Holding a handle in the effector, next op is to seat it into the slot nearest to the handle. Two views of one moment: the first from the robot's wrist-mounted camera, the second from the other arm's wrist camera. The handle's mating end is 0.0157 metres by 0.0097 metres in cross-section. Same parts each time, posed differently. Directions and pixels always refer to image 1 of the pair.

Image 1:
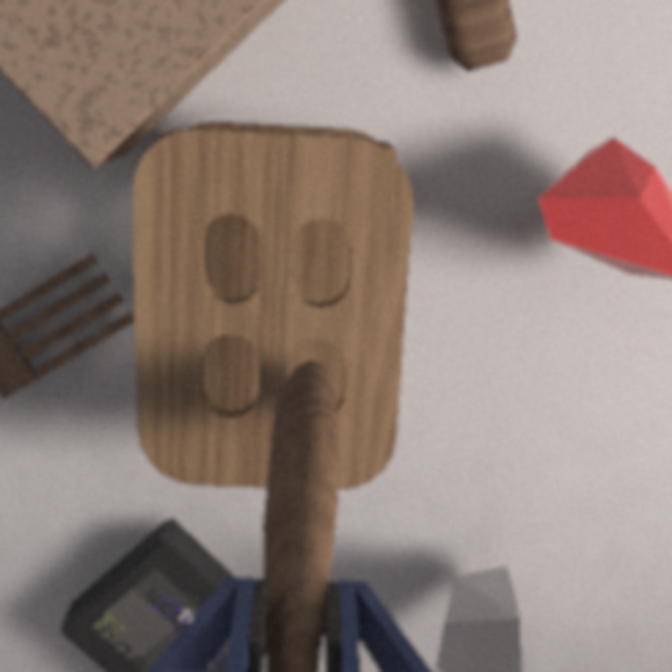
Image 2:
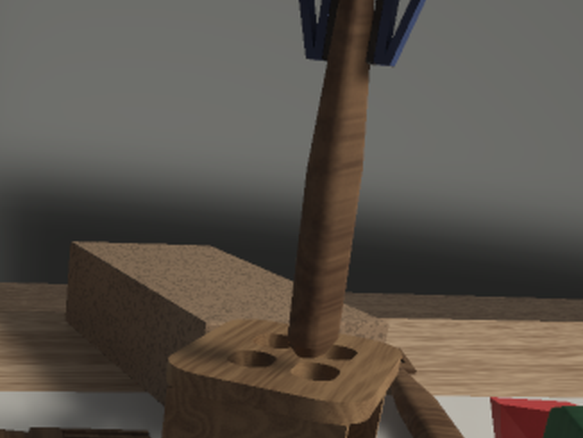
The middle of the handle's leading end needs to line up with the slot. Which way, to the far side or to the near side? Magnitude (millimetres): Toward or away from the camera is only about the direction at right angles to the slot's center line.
0 mm
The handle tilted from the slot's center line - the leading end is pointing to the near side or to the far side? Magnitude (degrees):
9.0° to the near side
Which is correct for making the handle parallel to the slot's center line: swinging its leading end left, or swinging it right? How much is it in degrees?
0.5° left
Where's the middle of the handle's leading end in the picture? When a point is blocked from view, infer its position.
(306, 387)
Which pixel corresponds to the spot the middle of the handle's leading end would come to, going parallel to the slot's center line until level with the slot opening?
(306, 380)

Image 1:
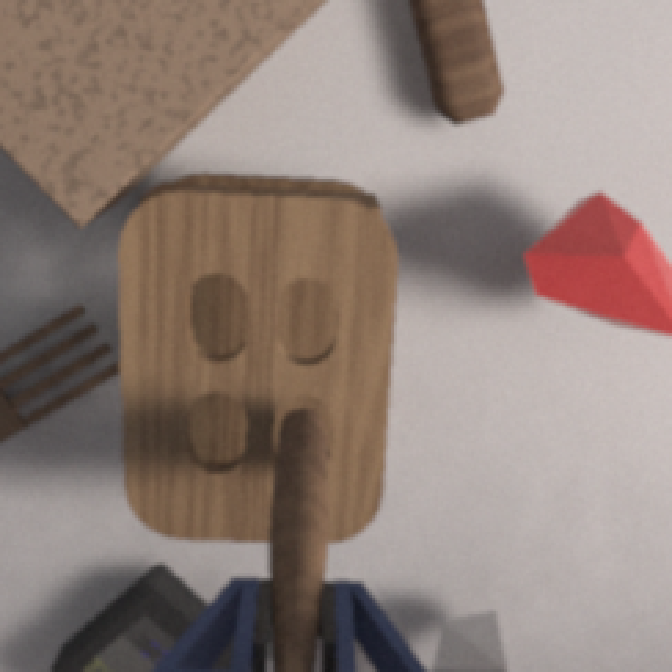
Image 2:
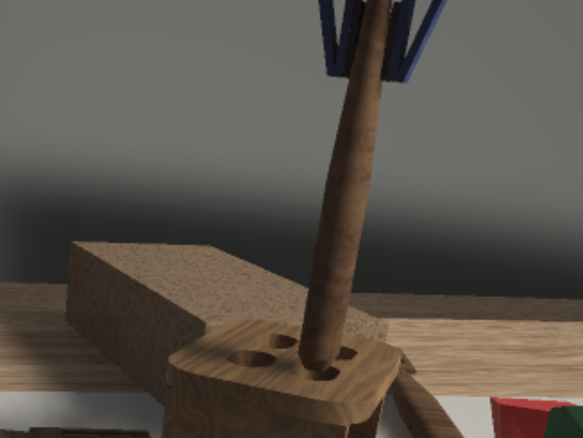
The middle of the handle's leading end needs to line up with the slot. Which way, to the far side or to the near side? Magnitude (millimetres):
0 mm
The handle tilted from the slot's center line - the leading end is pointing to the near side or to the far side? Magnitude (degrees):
0.0°
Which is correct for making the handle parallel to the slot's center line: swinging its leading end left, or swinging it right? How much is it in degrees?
0.0°
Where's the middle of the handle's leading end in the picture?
(302, 438)
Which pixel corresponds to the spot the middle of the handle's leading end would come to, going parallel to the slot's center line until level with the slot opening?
(302, 436)

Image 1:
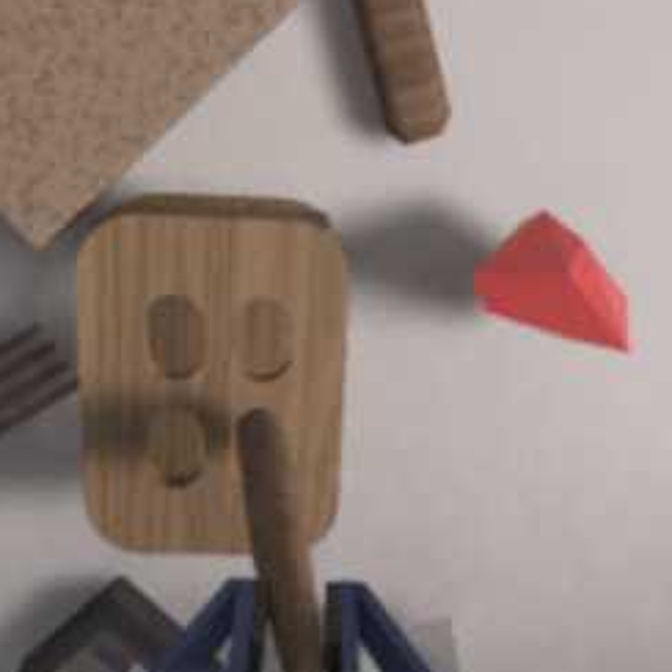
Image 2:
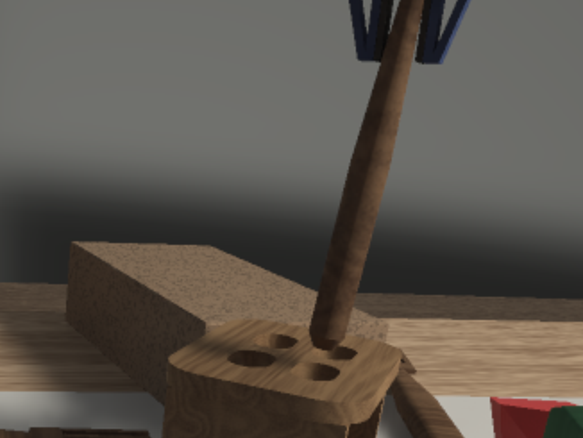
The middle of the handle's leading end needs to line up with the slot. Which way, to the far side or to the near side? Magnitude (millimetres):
5 mm to the far side
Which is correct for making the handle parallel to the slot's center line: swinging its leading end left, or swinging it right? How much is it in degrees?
4.4° right
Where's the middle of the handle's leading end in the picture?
(259, 437)
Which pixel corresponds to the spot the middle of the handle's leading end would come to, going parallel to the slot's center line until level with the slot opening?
(259, 428)
